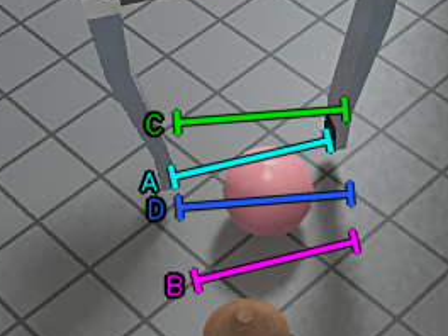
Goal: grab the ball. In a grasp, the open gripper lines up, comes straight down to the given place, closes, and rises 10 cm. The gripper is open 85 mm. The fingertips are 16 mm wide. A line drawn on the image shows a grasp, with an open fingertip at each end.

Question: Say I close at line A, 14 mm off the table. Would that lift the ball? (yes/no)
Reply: no
